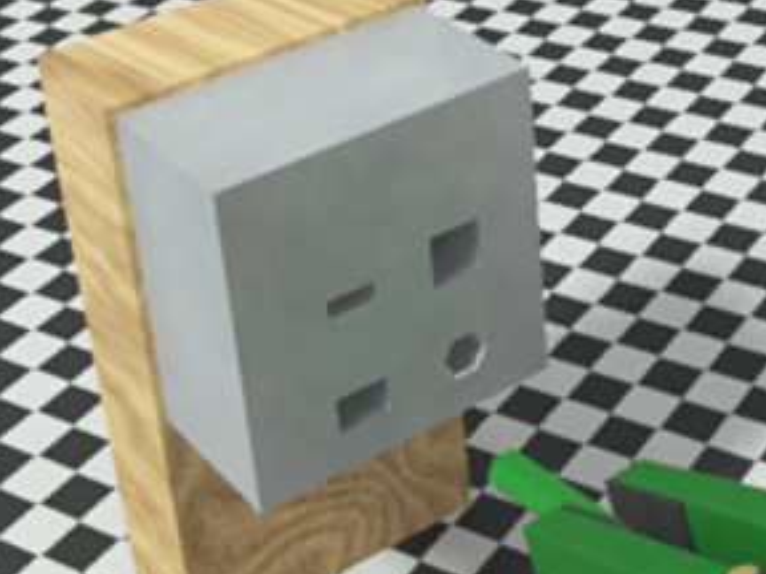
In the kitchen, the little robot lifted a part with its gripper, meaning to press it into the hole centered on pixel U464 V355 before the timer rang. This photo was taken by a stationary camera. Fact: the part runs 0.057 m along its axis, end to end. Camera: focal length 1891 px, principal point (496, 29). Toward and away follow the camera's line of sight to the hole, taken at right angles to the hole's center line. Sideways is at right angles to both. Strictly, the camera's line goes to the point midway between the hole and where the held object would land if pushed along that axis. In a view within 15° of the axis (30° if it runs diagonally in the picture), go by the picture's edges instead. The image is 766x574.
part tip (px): (504, 467)
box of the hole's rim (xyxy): [446, 334, 482, 375]
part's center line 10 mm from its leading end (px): (540, 492)
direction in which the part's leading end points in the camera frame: [-0.64, -0.27, 0.72]
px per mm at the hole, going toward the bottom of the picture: 5.6
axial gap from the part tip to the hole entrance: 13.8 mm
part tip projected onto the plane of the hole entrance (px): (459, 431)
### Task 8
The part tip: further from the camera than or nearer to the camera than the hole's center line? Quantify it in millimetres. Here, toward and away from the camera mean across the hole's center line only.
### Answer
11.5 mm further
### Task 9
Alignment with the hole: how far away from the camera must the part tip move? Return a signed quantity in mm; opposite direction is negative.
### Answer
-11.5
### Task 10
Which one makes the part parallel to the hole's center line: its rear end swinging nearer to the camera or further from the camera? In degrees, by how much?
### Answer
0 deg
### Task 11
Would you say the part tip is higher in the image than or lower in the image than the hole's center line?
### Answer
lower
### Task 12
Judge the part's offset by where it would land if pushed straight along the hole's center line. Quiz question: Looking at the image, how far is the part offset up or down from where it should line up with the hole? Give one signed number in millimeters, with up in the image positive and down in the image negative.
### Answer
-11.3 mm
